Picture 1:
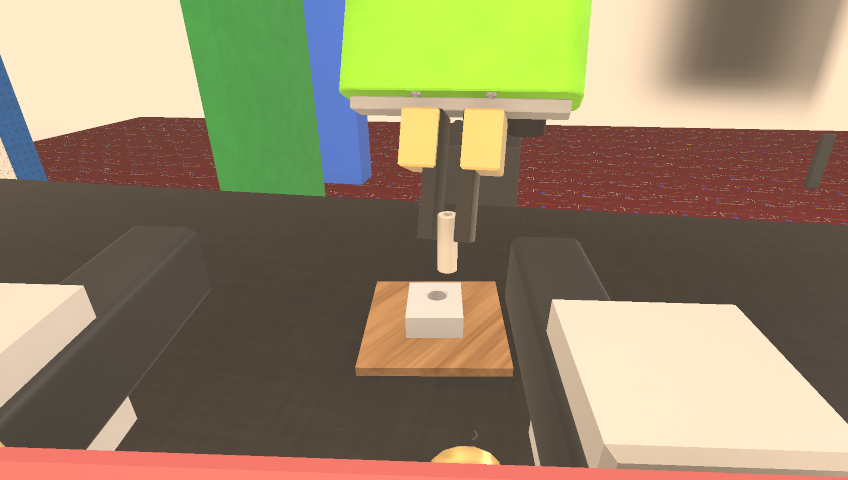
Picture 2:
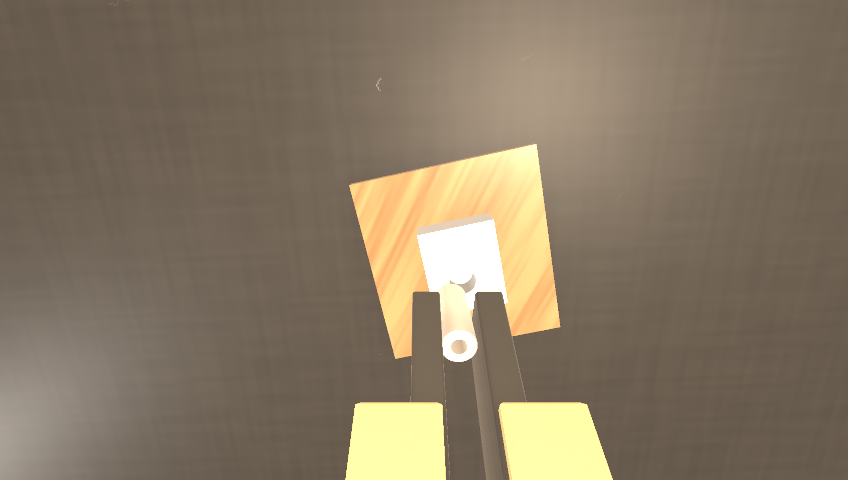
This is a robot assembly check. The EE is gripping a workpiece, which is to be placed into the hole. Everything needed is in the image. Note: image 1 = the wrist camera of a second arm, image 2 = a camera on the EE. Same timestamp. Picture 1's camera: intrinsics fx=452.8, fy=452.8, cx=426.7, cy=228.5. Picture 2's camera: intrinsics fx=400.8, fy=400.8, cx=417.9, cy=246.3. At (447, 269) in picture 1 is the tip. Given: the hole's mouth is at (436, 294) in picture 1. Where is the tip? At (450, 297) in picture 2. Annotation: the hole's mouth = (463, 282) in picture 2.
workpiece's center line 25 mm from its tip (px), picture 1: (447, 221)
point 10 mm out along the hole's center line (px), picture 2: (466, 293)
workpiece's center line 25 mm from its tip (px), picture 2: (457, 339)
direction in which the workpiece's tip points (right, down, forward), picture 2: [0.00, -0.33, 0.94]
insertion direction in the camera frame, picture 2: [0.00, -0.28, 0.96]
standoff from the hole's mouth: 15.8 mm
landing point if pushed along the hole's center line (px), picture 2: (447, 279)
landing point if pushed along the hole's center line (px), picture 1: (447, 296)

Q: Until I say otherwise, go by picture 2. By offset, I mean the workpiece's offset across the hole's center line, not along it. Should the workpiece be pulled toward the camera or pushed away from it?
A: pushed

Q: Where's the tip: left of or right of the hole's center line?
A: left

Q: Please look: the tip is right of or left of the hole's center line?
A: left

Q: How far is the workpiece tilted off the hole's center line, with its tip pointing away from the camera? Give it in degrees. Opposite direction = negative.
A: -3

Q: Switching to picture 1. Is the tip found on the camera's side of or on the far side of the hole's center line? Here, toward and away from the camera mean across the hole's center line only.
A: camera's side

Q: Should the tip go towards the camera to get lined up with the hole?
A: no
